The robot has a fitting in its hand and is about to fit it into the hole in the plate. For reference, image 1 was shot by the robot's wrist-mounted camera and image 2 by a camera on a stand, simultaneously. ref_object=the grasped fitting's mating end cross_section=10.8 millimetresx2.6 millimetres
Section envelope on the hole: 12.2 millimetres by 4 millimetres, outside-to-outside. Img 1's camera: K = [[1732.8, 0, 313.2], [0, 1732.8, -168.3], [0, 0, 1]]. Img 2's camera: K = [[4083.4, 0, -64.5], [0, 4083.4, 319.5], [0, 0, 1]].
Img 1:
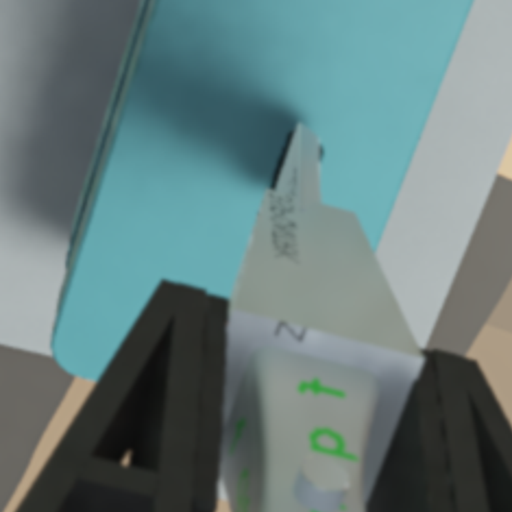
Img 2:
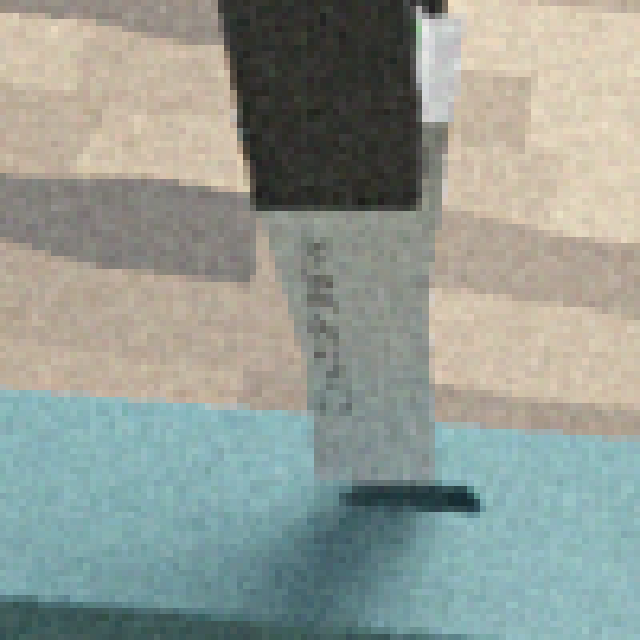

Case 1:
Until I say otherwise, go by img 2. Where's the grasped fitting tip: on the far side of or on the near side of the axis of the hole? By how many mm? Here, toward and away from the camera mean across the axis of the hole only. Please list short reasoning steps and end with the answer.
Img 2: leading end at [377, 473], hole at [413, 494]
Img 1: leading end at [295, 168], hole at [292, 181]
Let g be the gap along the axis, d the offset away from img 2's camera, and s the offset to the right in img 2
s ≈ -3.2 mm
In img 2 it looks 1.7 mm out along the axis: 0.8 g + 0.6 d = 1.7
In img 1 it looks 0.3 mm across the axis (right is positive): 0.97 d - 0.23 s = 0.3
Solving: g = 2.5 mm, d = -0.4 mm
Answer: 0.4 mm to the near side
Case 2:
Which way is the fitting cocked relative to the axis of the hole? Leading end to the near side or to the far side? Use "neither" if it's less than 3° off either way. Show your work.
Leading end at [377, 473]
20 mm back along its center line: [364, 284]
If it were straight, that would be at [384, 281]
The difference has a component of 2.5 px to the near side
At about 6.61 px/mm, that's 2.5 / 6.61 = 0.4 mm
Its back end leans asin(0.4 / 20) = 1° that way, so its leading end points to the far side
Answer: neither
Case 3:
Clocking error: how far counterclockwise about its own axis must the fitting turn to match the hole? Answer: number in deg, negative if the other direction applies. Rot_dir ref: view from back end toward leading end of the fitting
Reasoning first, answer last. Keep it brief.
Across its leading end, its midline runs from [321, 472] to [434, 474]
Matched to the hole, that would run from [321, 472] to [434, 474]
So it's rolled about 0°
Answer: 0
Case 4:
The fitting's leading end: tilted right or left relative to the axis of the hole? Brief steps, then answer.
Leading end at [377, 473]
20 mm back along its center line: [364, 284]
If it were straight, that would be at [384, 281]
The difference has a component of 19.5 px left
At about 11.98 px/mm, that's 19.5 / 11.98 = 1.6 mm
Its back end leans asin(1.6 / 20) = 5° that way, so its leading end points right
Answer: right
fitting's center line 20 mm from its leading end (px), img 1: [295, 276]
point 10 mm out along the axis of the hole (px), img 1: [292, 239]
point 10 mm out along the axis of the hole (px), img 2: [417, 400]
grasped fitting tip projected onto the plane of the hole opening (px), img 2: [376, 495]
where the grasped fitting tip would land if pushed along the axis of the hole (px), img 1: [295, 155]
